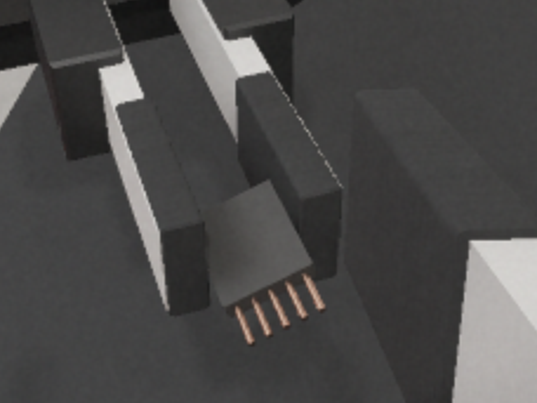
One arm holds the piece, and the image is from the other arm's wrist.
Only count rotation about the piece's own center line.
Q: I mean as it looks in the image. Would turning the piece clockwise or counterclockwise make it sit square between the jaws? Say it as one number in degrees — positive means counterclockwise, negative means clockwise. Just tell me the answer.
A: -19

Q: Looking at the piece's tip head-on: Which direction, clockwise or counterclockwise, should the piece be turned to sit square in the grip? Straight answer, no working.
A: clockwise
